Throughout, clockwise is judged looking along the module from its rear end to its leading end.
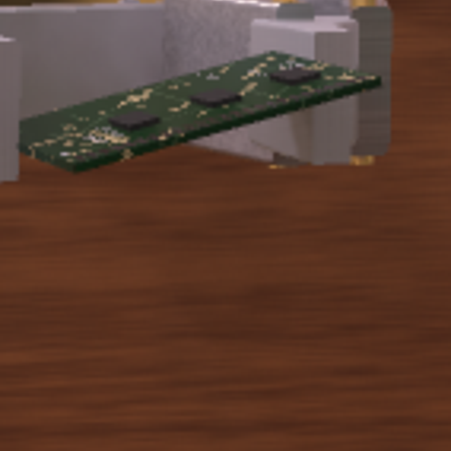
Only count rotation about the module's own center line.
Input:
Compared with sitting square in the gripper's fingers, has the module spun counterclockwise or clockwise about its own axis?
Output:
clockwise

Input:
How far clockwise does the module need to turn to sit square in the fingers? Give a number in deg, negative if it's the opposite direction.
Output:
-12
